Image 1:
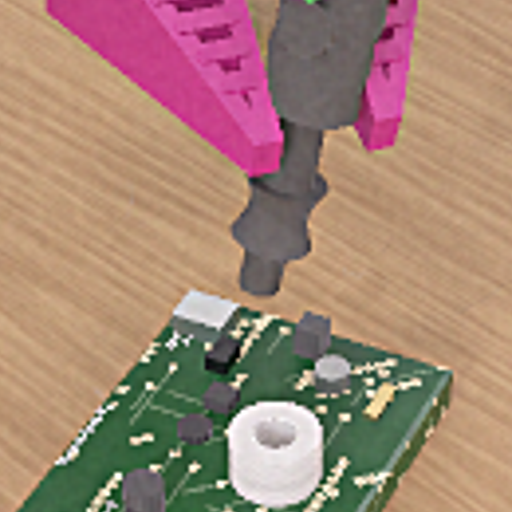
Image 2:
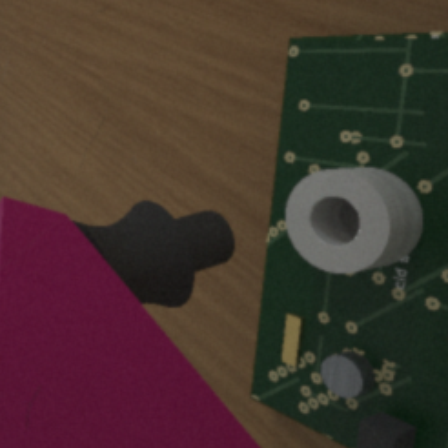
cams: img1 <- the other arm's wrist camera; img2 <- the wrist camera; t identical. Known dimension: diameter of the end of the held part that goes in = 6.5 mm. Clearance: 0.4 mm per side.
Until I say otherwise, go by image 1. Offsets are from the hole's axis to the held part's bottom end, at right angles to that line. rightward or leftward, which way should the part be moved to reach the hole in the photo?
rightward
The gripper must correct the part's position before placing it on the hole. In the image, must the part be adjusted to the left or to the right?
To the right
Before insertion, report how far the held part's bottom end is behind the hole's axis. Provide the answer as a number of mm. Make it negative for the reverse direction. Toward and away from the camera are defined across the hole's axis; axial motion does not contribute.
0.2
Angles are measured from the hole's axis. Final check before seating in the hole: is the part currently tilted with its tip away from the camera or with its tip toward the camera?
It is tilted with its tip 6° toward the camera.
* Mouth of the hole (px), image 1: (275, 432)
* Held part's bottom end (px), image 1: (258, 286)
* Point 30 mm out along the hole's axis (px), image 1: (274, 286)
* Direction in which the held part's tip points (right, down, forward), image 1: [-0.22, 0.68, 0.70]
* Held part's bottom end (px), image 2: (215, 236)
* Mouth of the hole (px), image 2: (333, 221)
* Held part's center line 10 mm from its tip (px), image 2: (146, 257)
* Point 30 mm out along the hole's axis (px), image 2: (198, 239)
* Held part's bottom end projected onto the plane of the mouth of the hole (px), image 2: (351, 218)
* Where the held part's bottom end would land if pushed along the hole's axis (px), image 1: (259, 431)
